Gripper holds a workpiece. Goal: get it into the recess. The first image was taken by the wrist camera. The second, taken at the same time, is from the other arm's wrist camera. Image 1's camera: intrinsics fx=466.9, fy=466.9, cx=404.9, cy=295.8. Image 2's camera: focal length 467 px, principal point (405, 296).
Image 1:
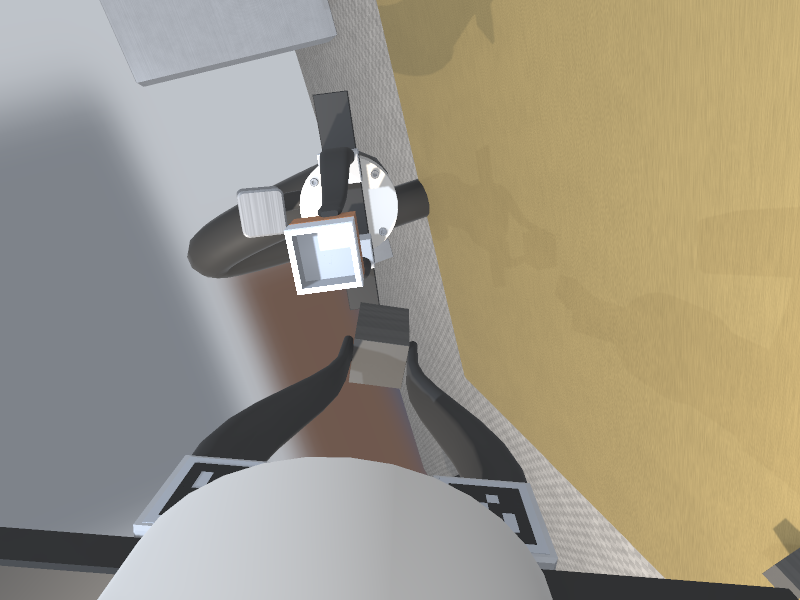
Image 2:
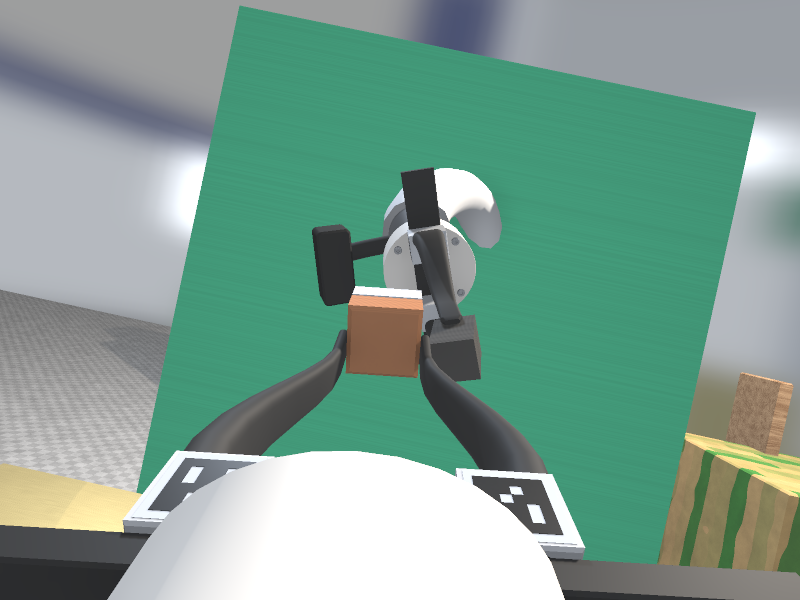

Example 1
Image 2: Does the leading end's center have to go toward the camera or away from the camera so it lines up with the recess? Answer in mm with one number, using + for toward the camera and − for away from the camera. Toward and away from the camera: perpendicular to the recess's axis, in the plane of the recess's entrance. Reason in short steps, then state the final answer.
Image 2: leading end at (454, 362), recess at (386, 319)
Image 1: leading end at (381, 325), recess at (324, 259)
Let g be the gap along the axis, d the offset away from image 2's camera, and s the offset to the right in image 2
s ≈ 24.8 mm
In image 2 it looks -13.4 mm out along the axis: 0.34 g - 0.92 d + 0.19 s = -13.4
In image 1 it looks 28.6 mm across the axis (right is positive): 0.92 d + 0.38 s = 28.6
Solving: g = 3.1 mm, d = 20.8 mm
Answer: +20.8

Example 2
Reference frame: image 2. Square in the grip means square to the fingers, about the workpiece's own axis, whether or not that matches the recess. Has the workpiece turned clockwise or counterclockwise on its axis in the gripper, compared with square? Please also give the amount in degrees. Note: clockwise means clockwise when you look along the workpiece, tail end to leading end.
Clockwise, 4°

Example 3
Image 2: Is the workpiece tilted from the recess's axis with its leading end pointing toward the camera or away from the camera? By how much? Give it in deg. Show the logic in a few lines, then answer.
Leading end at (454, 362)
20 mm back along its center line: (457, 339)
If it were straight, that would be at (450, 342)
The difference has a component of 2.3 px toward the camera
At about 2.14 px/mm, that's 2.3 / 2.14 = 1.1 mm
Its tail end leans asin(1.1 / 20) = 3° that way, so its leading end points away from the camera
Answer: Away, 3°

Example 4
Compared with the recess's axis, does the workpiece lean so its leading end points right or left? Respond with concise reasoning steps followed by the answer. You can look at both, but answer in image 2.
Leading end at (454, 362)
20 mm back along its center line: (457, 339)
If it were straight, that would be at (450, 342)
The difference has a component of 7.3 px right
At about 2.32 px/mm, that's 7.3 / 2.32 = 3.1 mm
Its tail end leans asin(3.1 / 20) = 9° that way, so its leading end points left
Answer: Left

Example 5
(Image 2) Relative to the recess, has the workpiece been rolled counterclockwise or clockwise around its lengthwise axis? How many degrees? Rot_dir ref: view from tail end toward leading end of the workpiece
Clockwise, 16°

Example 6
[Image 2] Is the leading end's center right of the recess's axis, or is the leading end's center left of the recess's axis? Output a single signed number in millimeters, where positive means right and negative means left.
+24.8

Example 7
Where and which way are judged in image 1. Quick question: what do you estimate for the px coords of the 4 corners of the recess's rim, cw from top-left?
(291, 235), (347, 228), (356, 281), (302, 289)

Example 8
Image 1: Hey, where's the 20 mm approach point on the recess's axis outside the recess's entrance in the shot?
(317, 275)

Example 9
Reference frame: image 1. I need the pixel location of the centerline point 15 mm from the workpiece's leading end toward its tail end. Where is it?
(379, 348)

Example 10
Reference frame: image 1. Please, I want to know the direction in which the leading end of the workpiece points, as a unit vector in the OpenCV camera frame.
[0.00, -0.48, 0.88]

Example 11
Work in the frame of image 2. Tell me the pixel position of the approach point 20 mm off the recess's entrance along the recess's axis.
(388, 302)

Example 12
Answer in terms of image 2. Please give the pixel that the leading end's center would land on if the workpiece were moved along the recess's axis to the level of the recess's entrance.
(455, 364)

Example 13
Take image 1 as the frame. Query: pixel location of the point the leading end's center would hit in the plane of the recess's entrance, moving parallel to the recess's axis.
(381, 323)

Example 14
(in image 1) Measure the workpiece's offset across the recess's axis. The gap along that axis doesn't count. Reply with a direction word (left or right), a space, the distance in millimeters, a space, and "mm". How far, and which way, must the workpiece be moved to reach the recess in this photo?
left 23.9 mm
